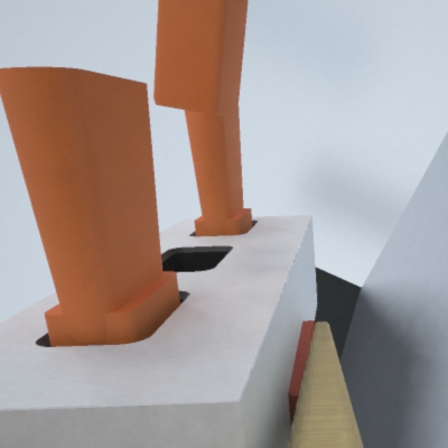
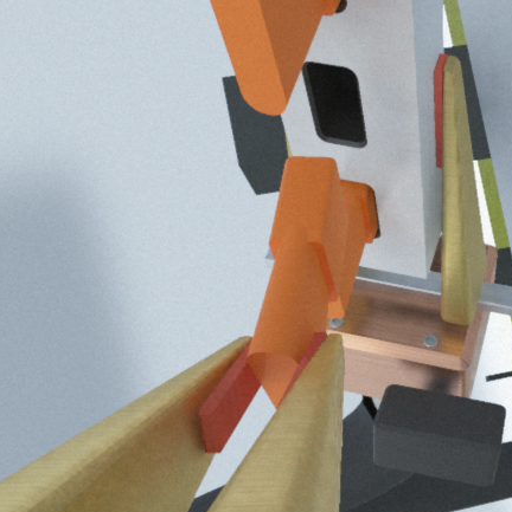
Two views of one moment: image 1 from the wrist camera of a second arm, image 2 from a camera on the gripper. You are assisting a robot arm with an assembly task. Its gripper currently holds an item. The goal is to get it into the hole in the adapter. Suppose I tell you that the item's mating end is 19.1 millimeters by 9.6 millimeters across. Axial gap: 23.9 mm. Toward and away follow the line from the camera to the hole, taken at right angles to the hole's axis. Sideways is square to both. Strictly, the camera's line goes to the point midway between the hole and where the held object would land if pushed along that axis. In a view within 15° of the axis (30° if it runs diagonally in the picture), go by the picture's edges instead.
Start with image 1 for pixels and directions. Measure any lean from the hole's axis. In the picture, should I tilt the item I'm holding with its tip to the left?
No
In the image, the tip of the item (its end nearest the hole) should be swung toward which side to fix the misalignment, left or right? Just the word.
right
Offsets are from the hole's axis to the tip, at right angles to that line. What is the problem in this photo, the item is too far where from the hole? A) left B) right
B
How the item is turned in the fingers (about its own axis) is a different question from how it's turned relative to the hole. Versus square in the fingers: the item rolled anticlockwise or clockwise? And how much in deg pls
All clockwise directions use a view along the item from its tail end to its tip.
0°
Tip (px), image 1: (198, 111)
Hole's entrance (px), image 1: (189, 258)
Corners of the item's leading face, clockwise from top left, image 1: (153, 104), (184, 107), (236, 117), (215, 115)
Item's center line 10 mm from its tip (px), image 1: (203, 44)
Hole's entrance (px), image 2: (335, 107)
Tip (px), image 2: (319, 190)
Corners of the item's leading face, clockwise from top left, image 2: (286, 155), (335, 157), (348, 220), (305, 219)
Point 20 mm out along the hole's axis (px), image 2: (305, 173)
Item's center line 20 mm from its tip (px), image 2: (305, 271)
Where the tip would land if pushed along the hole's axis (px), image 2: (354, 109)
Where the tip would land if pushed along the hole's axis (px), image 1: (215, 256)
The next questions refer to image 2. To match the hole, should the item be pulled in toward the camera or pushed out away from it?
Pushed out
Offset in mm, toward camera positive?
2.2 mm
